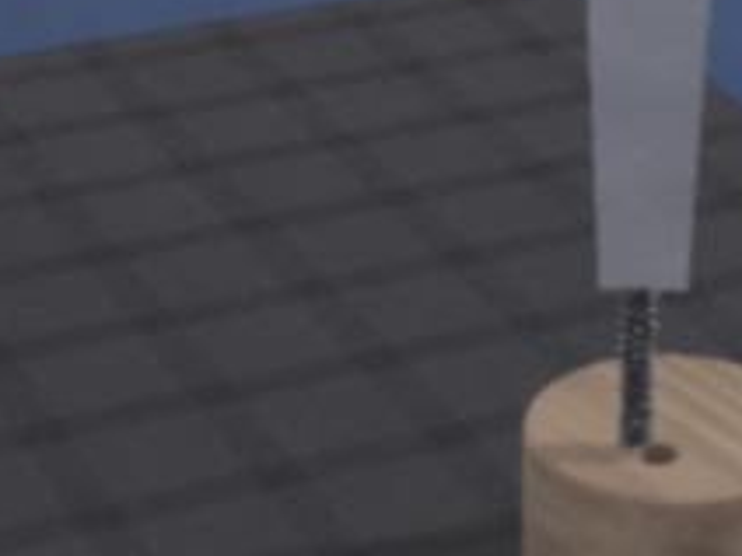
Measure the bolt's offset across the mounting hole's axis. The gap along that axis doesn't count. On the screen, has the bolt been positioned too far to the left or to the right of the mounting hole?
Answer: It has been positioned too far to the left.
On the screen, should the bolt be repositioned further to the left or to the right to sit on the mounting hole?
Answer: It should be repositioned further to the right.
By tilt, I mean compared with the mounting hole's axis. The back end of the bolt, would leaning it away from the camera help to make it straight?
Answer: No
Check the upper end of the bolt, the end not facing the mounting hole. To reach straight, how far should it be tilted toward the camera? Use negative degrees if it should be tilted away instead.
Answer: 21°
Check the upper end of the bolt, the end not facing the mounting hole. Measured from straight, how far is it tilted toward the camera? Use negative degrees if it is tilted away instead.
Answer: -21°
